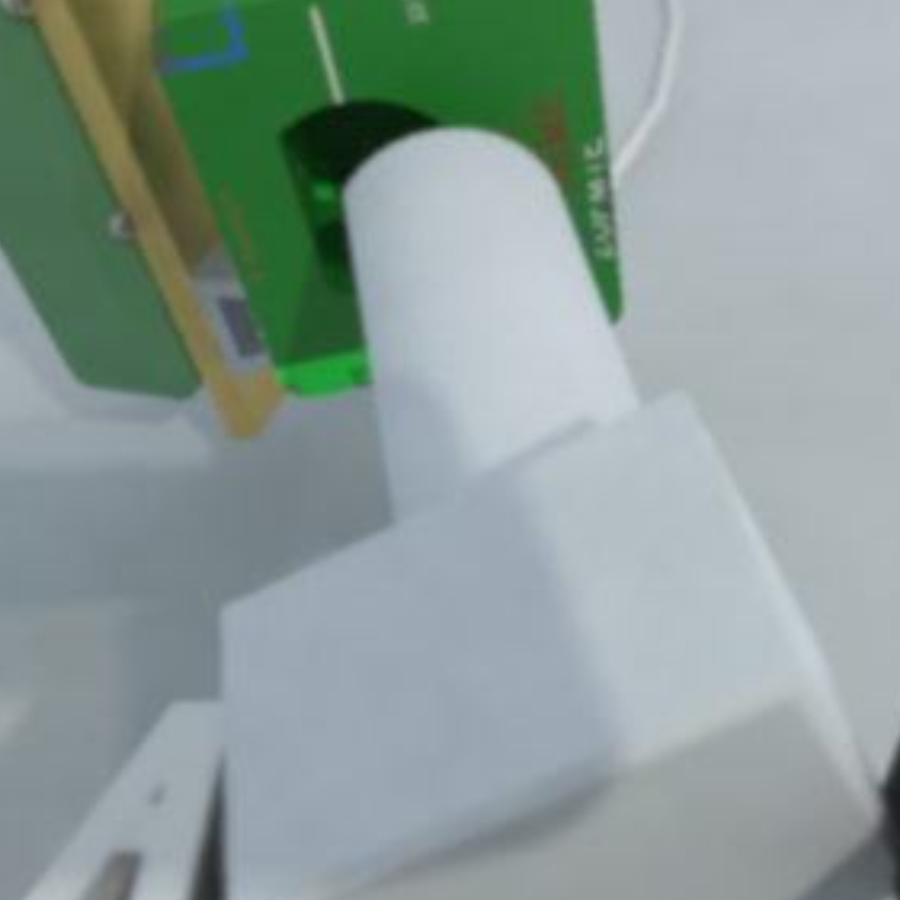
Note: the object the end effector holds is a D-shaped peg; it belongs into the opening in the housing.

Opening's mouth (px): [368, 204]
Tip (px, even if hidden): [449, 228]
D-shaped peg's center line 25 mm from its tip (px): [487, 371]
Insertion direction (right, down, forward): [-0.24, -0.70, 0.67]
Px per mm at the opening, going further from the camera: 7.5
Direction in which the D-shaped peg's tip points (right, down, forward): [-0.24, -0.70, 0.67]
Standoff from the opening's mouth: 8.4 mm
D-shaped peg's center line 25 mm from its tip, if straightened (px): [487, 371]
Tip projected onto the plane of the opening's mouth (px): [439, 187]

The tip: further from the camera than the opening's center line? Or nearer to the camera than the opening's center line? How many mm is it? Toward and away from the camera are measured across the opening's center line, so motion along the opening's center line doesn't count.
0.4 mm nearer

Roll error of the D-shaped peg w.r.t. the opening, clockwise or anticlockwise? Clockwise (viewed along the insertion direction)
Anticlockwise

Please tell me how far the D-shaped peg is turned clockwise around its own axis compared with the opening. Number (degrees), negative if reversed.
-18

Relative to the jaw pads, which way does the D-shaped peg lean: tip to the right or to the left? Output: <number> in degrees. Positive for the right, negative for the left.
-13
